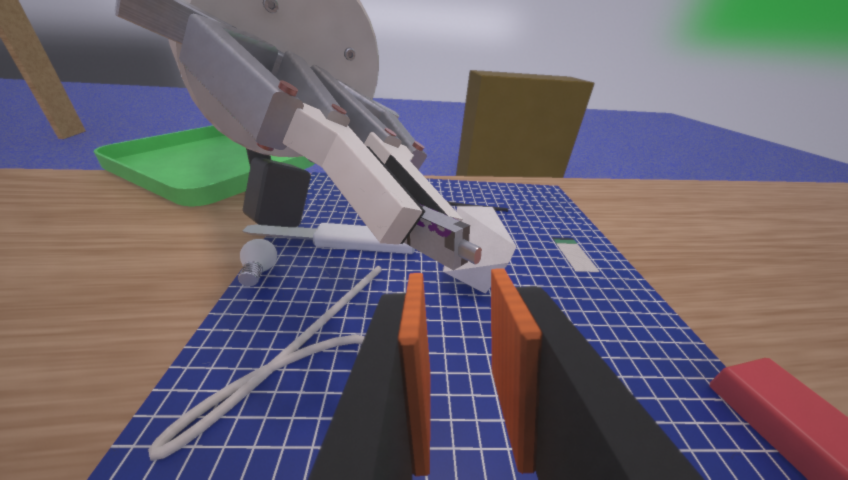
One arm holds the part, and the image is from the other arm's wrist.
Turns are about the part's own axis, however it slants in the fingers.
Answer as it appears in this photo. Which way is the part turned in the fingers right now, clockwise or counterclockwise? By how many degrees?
25.2° counterclockwise
